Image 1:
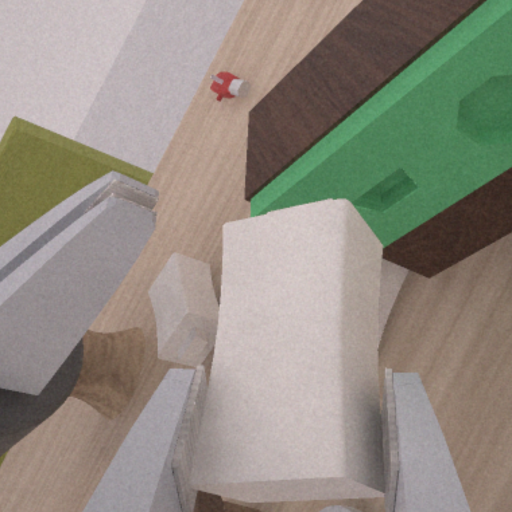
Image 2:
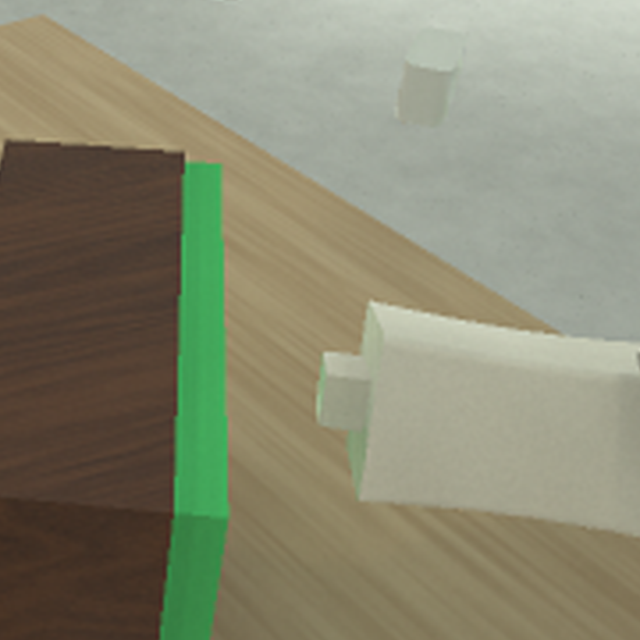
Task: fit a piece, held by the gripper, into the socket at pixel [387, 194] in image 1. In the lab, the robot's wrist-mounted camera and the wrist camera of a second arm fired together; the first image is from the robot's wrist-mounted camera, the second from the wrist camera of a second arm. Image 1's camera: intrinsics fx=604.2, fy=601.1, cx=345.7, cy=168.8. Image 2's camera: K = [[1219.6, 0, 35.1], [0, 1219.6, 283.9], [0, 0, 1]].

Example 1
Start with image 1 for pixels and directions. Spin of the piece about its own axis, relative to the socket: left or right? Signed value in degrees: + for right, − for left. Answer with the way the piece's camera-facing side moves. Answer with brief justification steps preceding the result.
Across its leading end, its midline runs from (276, 219) to (337, 207)
Matched to the socket, that would run from (286, 225) to (328, 200)
So it's rolled about 26° right
Answer: 26
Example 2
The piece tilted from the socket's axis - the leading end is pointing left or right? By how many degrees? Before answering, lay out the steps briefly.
Leading end at (306, 213)
50 mm back along its center line: (293, 433)
If it were straight, that would be at (312, 427)
The difference has a component of 21.0 px left
At about 5.23 px/mm, that's 21.0 / 5.23 = 4.0 mm
Its rear end leans asin(4.0 / 50) = 5° that way, so its leading end points right
Answer: right, 5 degrees
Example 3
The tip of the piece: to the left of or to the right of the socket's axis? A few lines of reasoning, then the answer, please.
Leading end at (306, 213), socket at (387, 194)
Gap along the axis ≈ 14.3 mm
Pushed straight in, it lands at (305, 168)
Its miss has a component of 79.8 px left
Scale that way ≈ 3.76 px/mm
Offset = 79.8 / 3.76 = 21.2 mm
Answer: left
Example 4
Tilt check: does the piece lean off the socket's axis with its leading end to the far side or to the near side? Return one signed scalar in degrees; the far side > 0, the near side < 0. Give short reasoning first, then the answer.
If it were straight, the piece would be seen about 54° from end-on
It's seen about 59° from end-on
Its rear end leans 59 - 54 = 5° to the far side, so its leading end points to the near side
Answer: -5
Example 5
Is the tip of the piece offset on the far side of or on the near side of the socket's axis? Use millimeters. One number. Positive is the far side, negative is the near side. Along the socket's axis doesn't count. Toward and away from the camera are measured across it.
-14.0
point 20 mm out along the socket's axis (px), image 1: (396, 256)
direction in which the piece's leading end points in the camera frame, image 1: [0.01, -0.81, 0.58]
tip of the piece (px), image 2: (320, 388)
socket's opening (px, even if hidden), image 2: (211, 474)
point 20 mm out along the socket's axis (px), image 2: (330, 485)
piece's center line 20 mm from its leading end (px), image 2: (455, 408)
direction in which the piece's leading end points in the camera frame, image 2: [-0.98, -0.13, 0.17]
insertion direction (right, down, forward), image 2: [-0.99, -0.08, 0.08]
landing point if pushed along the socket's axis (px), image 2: (227, 380)
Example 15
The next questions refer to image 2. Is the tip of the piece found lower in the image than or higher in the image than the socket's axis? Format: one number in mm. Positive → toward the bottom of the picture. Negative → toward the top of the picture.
-15.3
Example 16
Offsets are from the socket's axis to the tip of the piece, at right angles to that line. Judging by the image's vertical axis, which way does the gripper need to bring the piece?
Down
